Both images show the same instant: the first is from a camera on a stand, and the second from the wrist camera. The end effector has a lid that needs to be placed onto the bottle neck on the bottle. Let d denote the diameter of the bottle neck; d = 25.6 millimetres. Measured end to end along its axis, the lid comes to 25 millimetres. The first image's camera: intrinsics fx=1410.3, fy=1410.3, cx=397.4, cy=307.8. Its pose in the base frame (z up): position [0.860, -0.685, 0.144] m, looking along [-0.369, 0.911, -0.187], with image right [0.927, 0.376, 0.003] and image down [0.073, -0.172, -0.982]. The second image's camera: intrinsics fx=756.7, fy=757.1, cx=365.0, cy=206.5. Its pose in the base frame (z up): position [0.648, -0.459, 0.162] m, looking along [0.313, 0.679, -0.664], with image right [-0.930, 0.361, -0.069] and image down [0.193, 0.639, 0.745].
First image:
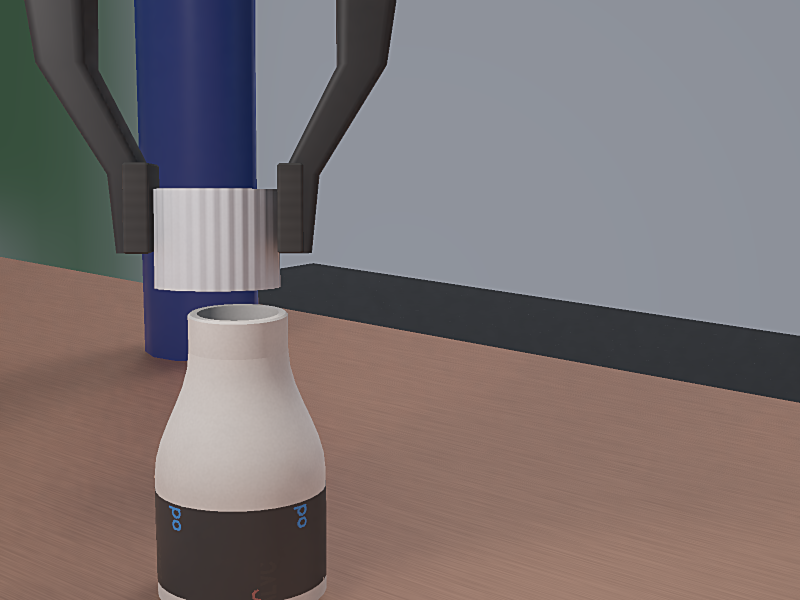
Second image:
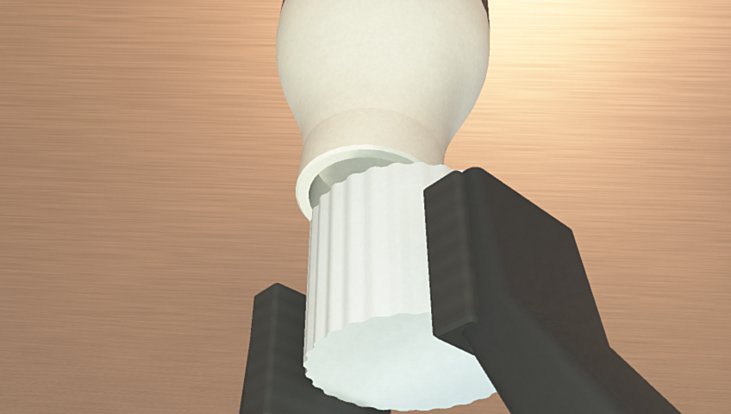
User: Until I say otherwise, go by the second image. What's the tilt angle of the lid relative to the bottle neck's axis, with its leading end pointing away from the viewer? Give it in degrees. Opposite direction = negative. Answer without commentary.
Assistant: -4.3

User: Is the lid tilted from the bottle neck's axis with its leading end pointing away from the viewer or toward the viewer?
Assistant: toward

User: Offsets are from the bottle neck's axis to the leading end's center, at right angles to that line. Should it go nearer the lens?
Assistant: No

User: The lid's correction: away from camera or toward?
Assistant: Away from the camera.

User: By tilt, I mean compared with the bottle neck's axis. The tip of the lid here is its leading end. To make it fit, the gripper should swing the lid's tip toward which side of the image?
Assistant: Right

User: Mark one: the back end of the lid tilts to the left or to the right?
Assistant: right
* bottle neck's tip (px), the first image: (237, 312)
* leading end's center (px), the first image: (217, 287)
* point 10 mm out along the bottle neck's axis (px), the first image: (237, 274)
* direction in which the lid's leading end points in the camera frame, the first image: [0.00, 1.00, 0.08]
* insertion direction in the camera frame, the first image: [0.00, 0.98, 0.19]
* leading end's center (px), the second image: (407, 225)
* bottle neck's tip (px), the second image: (369, 200)
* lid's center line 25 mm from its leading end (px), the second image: (414, 364)
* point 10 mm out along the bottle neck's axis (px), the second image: (365, 245)
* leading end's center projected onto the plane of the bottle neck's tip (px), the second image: (408, 199)
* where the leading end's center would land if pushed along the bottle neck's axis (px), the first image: (218, 309)

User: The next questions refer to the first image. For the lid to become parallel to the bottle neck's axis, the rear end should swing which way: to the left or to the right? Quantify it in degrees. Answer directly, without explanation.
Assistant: left, 0.6°
